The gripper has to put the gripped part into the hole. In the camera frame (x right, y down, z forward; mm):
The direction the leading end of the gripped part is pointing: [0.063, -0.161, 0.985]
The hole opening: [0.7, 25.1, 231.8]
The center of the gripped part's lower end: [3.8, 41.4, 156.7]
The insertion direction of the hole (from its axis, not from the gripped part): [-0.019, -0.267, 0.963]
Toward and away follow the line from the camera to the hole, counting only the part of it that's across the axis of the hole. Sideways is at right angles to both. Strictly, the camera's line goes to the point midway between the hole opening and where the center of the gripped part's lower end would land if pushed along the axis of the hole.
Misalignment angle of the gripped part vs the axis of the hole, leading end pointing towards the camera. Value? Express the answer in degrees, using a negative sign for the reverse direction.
-7
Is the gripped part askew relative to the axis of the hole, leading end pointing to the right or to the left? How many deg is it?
right, 4 degrees
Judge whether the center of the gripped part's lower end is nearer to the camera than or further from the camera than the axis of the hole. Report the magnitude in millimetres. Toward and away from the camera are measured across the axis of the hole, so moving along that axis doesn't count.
nearer, 4.2 mm
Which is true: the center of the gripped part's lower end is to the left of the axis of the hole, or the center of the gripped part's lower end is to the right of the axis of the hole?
right
